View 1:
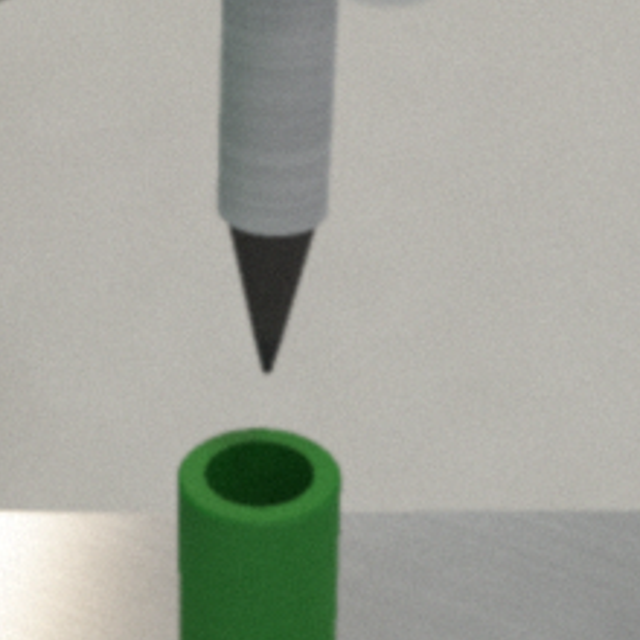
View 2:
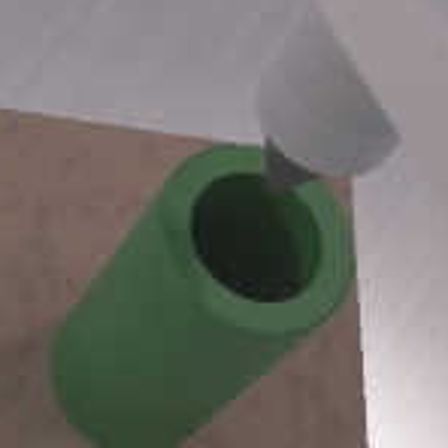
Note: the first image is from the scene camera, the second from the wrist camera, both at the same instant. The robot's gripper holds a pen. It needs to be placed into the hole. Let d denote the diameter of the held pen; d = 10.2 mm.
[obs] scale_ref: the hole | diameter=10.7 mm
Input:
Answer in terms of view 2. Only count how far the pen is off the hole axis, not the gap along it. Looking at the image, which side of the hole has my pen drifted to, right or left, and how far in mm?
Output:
Left, 1.3 mm

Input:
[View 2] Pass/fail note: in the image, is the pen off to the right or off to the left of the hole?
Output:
Off to the left

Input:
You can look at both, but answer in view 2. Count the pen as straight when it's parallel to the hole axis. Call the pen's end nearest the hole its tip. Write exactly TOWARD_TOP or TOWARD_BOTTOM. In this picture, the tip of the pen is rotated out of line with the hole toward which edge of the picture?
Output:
TOWARD_BOTTOM

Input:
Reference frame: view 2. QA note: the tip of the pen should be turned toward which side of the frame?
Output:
Left

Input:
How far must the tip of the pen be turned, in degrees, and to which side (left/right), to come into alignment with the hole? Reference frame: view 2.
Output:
2 degrees, left

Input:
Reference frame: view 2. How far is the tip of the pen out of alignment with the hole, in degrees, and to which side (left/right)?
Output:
2 degrees, right

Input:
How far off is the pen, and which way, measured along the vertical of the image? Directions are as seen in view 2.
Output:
0.9 mm toward the top

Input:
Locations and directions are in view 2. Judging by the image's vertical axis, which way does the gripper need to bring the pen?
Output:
Down
